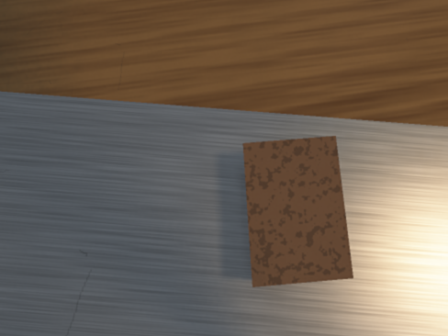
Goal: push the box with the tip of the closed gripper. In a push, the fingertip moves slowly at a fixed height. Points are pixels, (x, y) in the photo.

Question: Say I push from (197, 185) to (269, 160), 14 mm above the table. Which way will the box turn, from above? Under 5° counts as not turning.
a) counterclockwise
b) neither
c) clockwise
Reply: c
